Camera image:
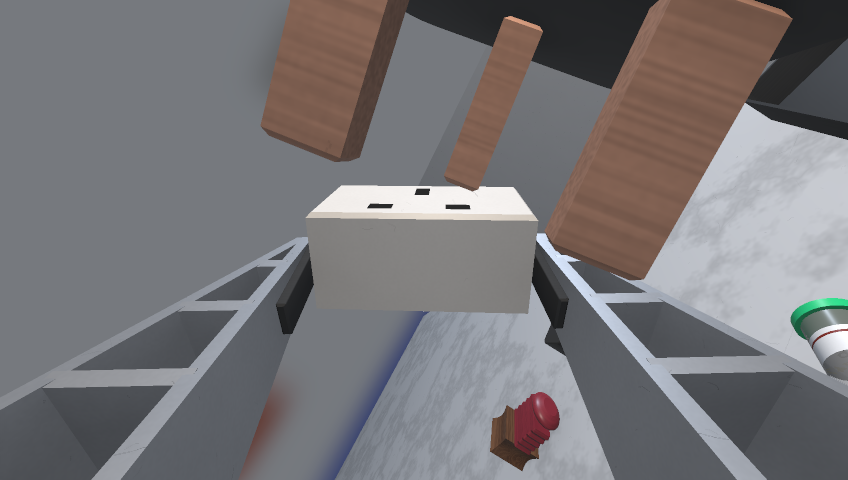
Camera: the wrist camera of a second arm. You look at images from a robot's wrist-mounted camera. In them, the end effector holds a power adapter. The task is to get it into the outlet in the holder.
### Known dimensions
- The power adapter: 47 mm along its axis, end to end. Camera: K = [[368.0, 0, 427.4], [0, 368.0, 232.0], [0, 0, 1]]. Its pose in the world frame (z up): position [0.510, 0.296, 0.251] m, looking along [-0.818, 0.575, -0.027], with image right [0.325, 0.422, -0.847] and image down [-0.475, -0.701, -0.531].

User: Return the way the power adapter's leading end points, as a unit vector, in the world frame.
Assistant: [-0.75, -0.63, -0.19]
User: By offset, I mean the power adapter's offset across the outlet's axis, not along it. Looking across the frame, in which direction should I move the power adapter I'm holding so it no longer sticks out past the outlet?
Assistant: To the left.
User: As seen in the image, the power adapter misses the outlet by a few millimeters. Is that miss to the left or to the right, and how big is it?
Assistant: To the right, 5.3 mm
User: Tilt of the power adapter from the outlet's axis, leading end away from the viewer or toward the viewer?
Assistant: Toward
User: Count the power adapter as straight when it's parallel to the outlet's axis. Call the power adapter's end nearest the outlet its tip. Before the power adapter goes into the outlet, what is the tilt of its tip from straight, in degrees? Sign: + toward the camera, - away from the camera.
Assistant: +5°
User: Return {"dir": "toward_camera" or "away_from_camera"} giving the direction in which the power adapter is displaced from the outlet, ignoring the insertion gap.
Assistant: {"dir": "toward_camera"}
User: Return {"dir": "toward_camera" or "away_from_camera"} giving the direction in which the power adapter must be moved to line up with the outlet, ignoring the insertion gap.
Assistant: {"dir": "away_from_camera"}
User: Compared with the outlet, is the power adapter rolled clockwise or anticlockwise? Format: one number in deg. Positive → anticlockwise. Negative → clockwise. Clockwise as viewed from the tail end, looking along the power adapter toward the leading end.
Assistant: -8
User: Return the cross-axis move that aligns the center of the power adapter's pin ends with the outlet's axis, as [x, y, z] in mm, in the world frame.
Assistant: [-46.0, 56.3, 16.3]
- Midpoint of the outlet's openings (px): (421, 197)
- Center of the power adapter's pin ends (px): (456, 190)
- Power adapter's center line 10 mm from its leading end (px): (496, 88)
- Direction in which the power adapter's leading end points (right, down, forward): [-0.35, 0.90, 0.25]
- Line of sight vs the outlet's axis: 75°
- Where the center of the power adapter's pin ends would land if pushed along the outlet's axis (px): (451, 362)
